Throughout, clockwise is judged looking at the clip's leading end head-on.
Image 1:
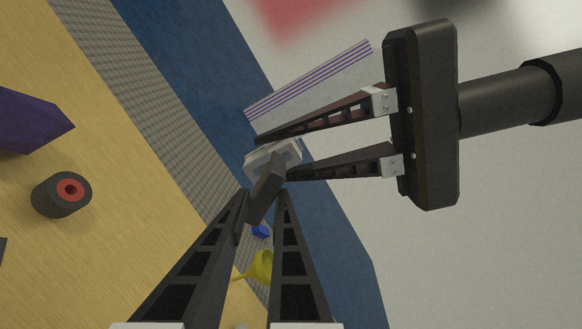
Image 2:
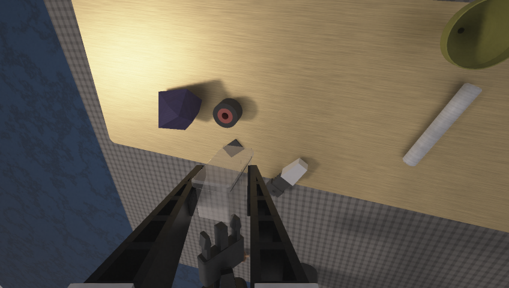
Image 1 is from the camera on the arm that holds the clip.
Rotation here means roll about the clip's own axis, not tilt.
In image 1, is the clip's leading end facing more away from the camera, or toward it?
away
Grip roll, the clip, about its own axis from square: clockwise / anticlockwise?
anticlockwise
